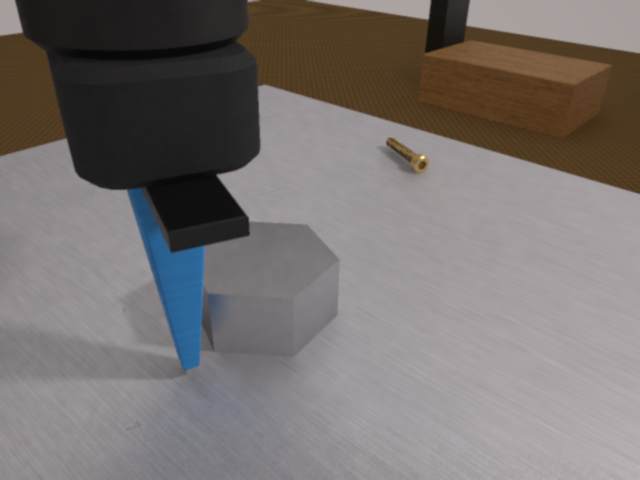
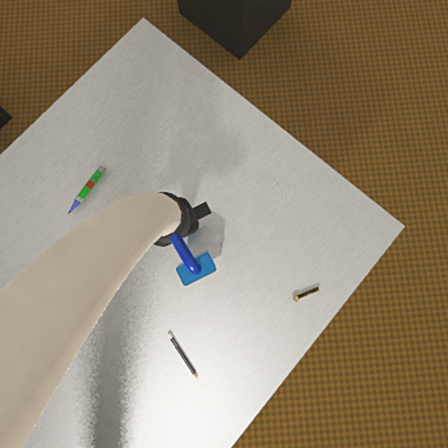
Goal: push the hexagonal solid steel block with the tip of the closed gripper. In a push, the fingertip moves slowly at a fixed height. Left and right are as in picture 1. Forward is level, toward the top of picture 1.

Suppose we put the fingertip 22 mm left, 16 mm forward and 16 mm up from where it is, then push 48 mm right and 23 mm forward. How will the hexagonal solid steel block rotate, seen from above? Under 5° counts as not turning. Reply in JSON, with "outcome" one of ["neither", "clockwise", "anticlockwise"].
{"outcome": "neither"}
